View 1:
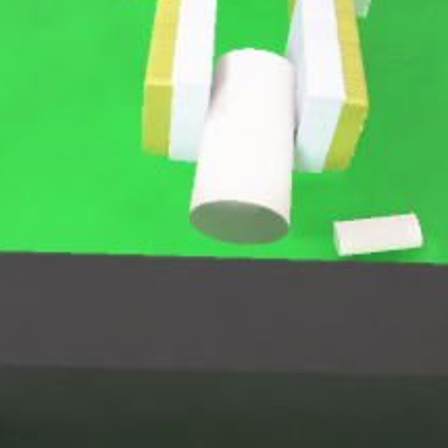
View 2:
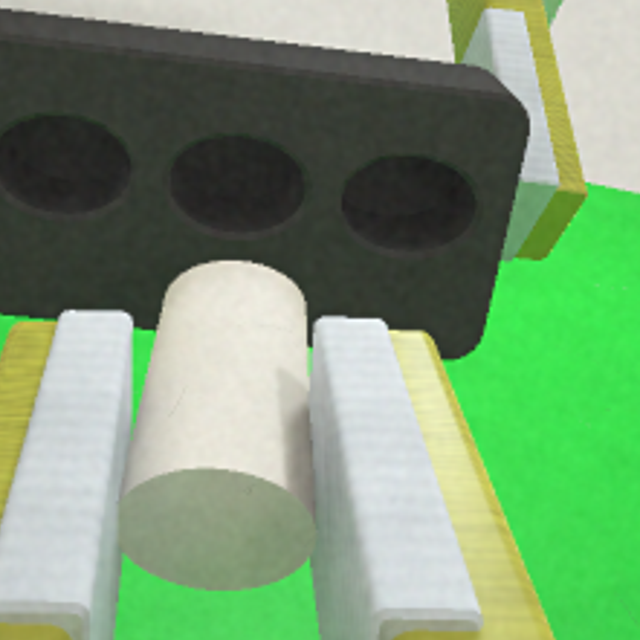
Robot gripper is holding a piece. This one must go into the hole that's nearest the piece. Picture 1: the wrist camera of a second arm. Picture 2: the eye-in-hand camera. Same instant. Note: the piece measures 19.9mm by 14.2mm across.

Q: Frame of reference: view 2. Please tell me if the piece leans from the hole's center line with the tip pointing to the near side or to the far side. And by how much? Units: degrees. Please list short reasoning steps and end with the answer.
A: If it were straight, the piece would be seen about 29° from end-on
It's seen about 28° from end-on
Its tail end leans 29 - 28 = 1° to the near side, so its tip points to the far side
Answer: 1 degree to the far side

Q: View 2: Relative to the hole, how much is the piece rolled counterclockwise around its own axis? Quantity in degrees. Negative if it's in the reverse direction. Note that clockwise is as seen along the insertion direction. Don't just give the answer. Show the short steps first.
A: Across its tip, its midline runs from (165, 302) to (305, 311)
Matched to the hole, that would run from (165, 297) to (304, 316)
So it's rolled about 5° counterclockwise
Answer: 5

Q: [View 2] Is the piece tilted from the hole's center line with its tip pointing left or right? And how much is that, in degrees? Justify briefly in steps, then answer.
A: Tip at (235, 306)
30 mm back along its center line: (222, 437)
If it were straight, that would be at (241, 440)
The difference has a component of 18.7 px left
At about 8.96 px/mm, that's 18.7 / 8.96 = 2.1 mm
Its tail end leans asin(2.1 / 30) = 4° that way, so its tip points right
Answer: 4 degrees right

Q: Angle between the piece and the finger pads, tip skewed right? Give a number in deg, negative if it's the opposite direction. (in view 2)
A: 4

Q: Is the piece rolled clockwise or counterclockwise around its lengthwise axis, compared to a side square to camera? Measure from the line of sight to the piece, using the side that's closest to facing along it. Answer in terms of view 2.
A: Counterclockwise

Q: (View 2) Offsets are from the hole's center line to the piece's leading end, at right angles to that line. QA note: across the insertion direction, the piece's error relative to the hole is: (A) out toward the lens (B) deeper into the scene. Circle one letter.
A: B

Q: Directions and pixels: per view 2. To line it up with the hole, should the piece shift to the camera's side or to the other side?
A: the camera's side
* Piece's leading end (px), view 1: (238, 223)
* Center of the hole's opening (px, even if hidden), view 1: (236, 327)
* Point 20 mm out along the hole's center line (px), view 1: (238, 228)
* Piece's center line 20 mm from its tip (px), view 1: (247, 149)
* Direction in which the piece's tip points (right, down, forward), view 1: [-0.08, 0.74, -0.67]
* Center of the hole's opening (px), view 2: (237, 187)
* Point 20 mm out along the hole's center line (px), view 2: (241, 240)
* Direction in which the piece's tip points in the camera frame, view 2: [0.05, -0.28, 0.96]
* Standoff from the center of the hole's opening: 26.6 mm
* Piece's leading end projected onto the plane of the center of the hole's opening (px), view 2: (231, 227)
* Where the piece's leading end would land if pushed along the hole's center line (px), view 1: (236, 347)
